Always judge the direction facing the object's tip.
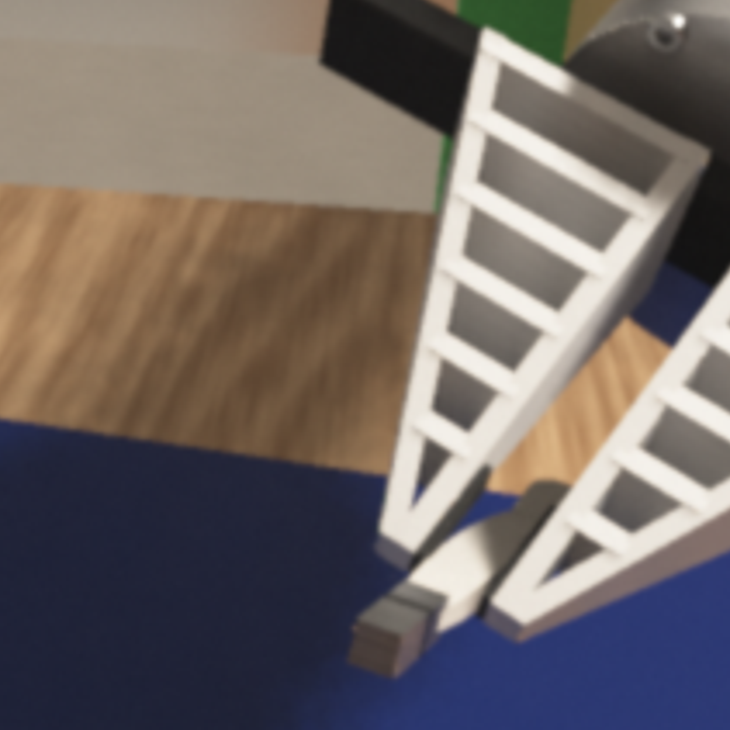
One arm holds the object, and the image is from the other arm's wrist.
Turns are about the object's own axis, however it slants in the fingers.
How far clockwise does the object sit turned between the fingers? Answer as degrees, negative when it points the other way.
-15
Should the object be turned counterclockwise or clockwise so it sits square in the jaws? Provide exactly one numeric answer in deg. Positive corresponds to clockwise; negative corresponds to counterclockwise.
15
